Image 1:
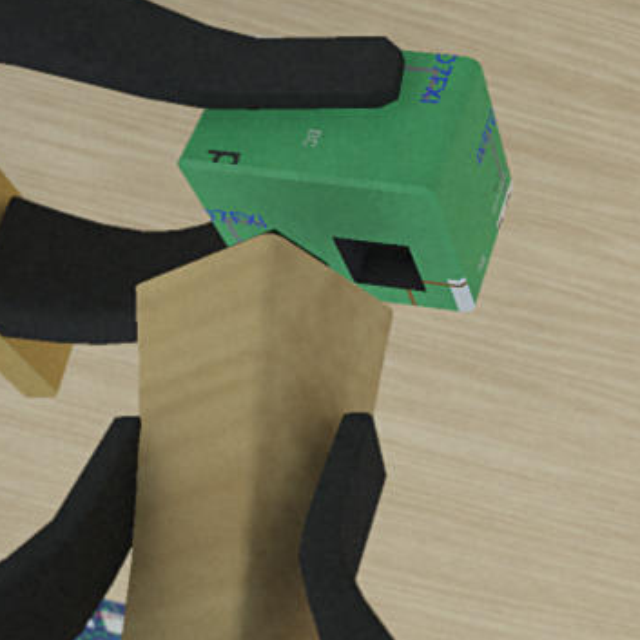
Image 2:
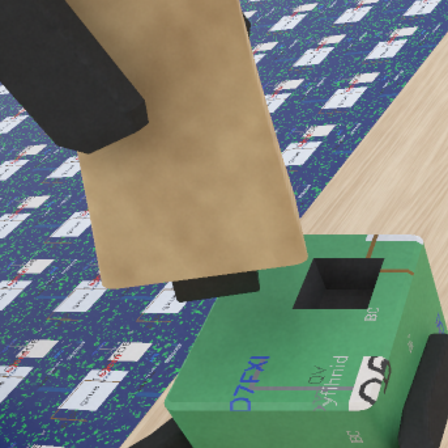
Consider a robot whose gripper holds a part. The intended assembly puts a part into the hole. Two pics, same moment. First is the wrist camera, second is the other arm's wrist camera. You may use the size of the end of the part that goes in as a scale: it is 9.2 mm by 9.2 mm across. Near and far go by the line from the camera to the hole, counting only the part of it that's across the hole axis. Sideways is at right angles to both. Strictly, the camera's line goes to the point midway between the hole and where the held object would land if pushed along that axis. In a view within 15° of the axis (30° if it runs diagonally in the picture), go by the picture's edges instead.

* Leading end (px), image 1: [273, 257]
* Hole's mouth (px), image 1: [380, 265]
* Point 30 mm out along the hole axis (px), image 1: [305, 467]
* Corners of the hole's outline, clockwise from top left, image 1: [331, 236], [408, 245], [427, 292], [354, 283]
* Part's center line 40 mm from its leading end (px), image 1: [245, 573]
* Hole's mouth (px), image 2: [339, 282]
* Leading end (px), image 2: [219, 280]
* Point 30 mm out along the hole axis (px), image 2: [266, 92]
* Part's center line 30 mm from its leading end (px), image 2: [158, 37]
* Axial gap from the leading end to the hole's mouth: 8.0 mm
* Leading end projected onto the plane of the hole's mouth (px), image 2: [242, 324]
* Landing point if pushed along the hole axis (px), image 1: [295, 205]
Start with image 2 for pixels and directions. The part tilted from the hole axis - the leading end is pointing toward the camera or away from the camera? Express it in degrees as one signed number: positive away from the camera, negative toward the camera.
-10
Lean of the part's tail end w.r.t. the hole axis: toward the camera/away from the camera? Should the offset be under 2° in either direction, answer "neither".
Away
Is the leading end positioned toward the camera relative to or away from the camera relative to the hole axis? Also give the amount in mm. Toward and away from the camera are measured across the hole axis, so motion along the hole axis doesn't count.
Toward, 1.0 mm
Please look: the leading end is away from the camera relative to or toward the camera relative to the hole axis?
Toward
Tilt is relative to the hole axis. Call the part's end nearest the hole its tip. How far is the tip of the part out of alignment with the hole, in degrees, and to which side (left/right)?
11 degrees, left
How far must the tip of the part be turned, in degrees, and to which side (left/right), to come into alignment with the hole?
11 degrees, right
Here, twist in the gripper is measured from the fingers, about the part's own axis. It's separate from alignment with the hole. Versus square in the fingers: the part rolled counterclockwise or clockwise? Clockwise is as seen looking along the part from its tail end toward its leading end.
Counterclockwise
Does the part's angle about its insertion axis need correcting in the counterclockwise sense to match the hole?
No.
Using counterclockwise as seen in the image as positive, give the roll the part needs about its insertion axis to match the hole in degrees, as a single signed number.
-24
